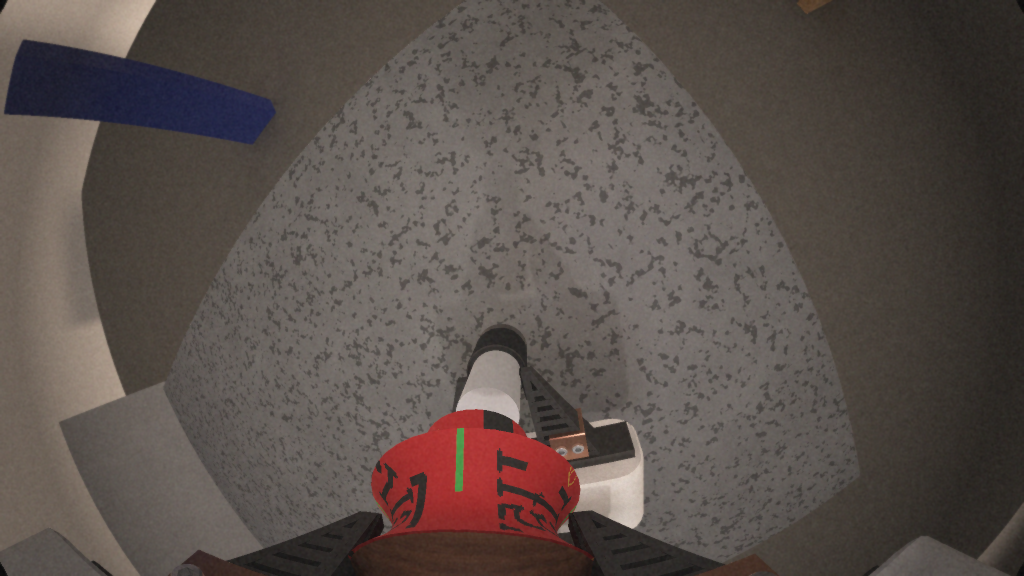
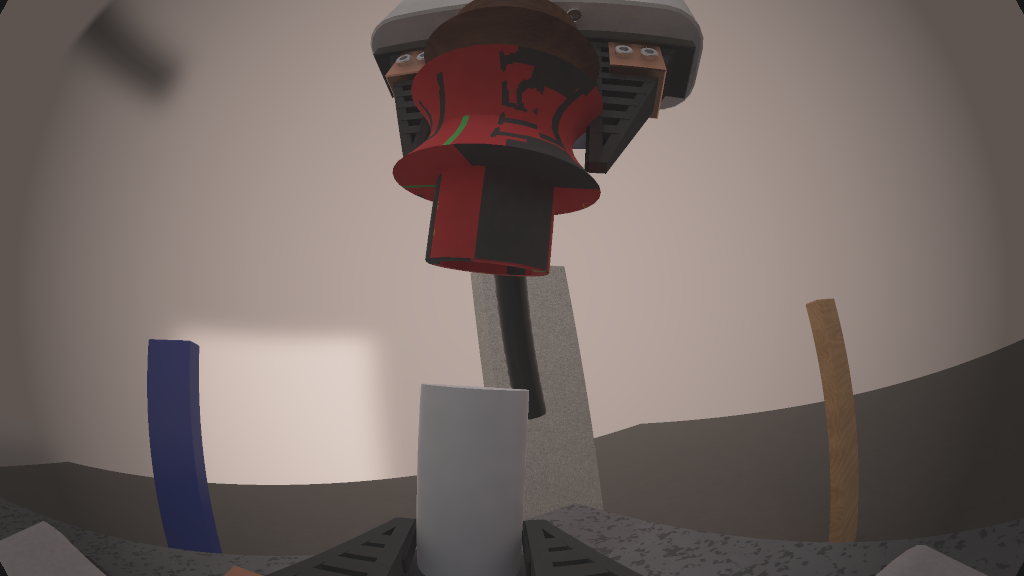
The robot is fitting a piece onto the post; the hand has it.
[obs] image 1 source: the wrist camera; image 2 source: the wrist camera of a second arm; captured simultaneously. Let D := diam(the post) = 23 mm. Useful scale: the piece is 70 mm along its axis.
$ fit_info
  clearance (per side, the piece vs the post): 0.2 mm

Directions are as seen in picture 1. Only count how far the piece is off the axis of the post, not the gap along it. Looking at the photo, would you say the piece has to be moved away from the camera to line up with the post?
Yes

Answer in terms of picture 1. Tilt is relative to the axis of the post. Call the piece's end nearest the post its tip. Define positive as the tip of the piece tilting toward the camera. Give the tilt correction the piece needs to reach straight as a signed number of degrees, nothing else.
-9.7

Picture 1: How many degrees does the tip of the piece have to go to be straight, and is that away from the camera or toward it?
9.7°, away from the camera

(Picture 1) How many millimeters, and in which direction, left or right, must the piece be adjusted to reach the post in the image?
1.0 mm, right

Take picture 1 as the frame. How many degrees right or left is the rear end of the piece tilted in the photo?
7.4° right.

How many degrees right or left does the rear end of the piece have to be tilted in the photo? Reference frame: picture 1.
7.4° left.
